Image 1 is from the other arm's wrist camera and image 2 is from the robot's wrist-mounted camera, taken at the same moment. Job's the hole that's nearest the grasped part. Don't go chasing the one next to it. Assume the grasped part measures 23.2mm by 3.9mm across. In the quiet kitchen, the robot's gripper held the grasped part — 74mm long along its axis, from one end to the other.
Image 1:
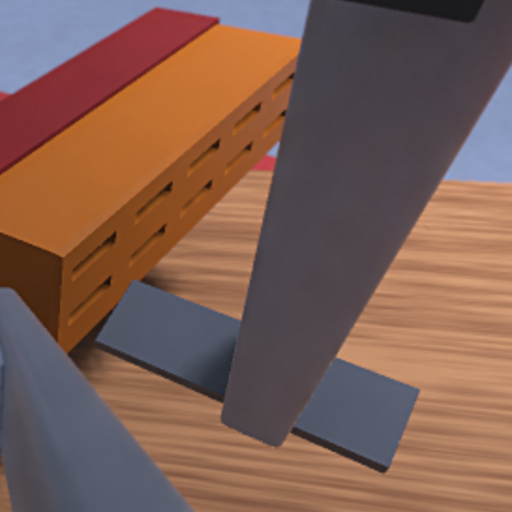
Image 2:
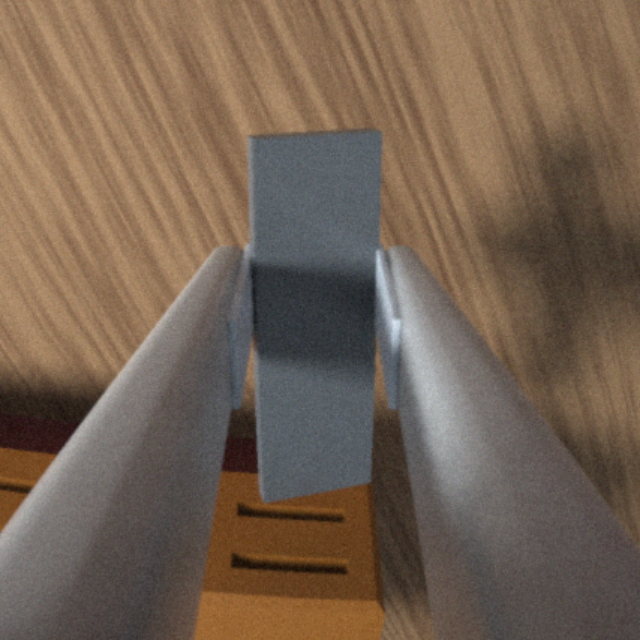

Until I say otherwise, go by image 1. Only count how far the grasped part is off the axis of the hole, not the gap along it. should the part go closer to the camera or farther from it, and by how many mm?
farther from the camera, 5.3 mm
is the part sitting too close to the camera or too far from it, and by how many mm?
too close to the camera, 5.3 mm
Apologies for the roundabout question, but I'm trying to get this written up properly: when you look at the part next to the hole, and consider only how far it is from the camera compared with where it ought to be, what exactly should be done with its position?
Move it farther from the camera
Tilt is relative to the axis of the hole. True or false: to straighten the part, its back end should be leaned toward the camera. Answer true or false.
true
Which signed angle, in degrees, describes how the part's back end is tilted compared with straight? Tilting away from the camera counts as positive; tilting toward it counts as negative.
+6°
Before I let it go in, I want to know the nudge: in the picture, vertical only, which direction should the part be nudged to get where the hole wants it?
Up
